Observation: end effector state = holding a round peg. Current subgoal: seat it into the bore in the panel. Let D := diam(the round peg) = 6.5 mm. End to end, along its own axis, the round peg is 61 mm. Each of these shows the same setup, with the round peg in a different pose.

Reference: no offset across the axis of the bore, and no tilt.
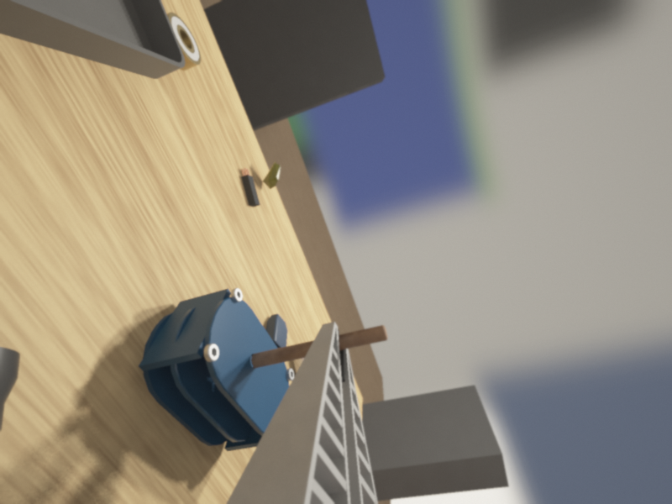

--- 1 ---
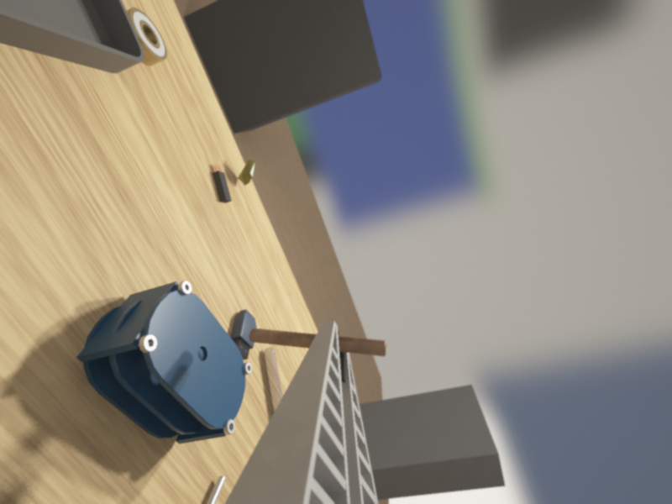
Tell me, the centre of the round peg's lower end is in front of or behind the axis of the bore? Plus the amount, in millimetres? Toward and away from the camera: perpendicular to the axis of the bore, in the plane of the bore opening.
Behind, 5.8 mm
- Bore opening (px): x=202, y=353
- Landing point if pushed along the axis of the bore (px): x=209, y=344
